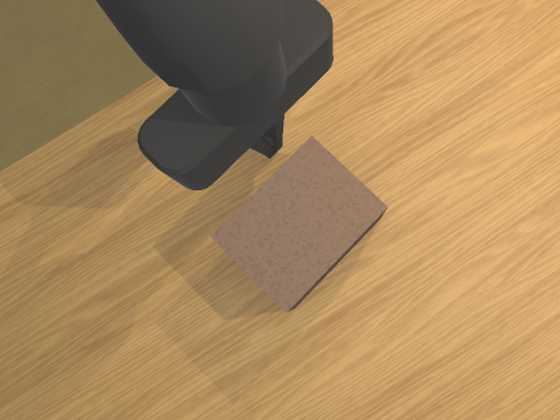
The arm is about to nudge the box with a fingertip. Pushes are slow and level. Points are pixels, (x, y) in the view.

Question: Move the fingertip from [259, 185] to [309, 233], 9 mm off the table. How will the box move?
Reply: It slides along with almost no turn.
